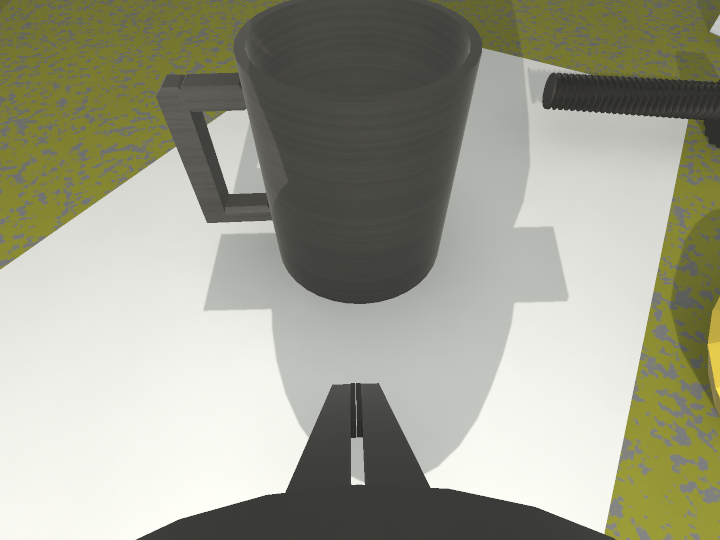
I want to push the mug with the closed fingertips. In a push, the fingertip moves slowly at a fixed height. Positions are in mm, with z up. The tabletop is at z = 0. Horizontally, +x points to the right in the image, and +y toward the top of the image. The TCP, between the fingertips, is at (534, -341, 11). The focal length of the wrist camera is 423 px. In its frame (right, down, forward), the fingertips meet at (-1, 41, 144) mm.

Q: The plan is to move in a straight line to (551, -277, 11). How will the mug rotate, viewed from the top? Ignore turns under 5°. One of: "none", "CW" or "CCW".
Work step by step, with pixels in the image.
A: The push goes from (355, 390) to (397, 249).
In the image, it goes mostly up.
The center of mass is at (343, 172). Projected to the push's height, it's at (345, 222).
The push's line passes right of the center of mass.
Pushing up, right of the center of mass, turns it counterclockwise.
Answer: CCW

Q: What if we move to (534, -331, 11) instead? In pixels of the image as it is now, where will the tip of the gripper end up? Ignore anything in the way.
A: (357, 364)

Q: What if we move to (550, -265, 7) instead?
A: (393, 233)

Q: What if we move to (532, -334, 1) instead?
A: (350, 382)
